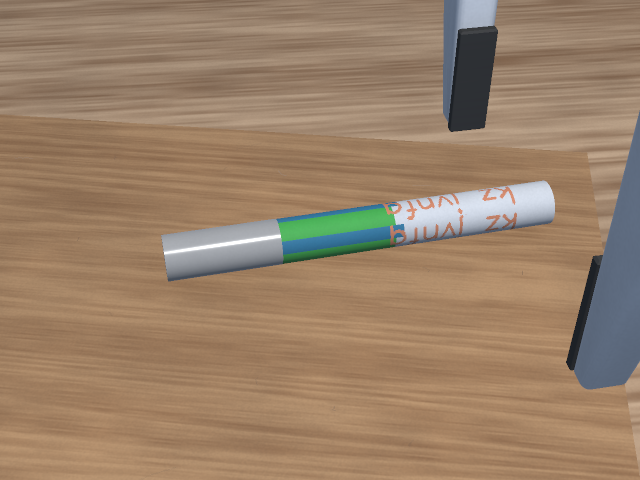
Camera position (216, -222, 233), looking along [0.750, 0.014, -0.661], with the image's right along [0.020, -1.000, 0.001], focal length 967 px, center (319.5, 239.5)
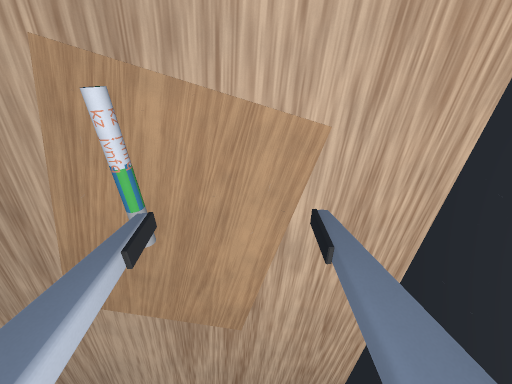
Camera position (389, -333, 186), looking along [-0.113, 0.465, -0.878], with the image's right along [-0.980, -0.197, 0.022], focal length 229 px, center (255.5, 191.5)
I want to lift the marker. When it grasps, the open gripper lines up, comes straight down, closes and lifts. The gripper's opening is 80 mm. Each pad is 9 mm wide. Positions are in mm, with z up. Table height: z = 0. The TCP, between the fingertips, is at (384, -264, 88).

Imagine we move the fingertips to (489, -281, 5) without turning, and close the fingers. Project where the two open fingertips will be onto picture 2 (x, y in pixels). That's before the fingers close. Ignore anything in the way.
(51, 115) and (159, 113)

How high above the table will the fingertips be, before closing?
5 mm

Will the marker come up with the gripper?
Yes
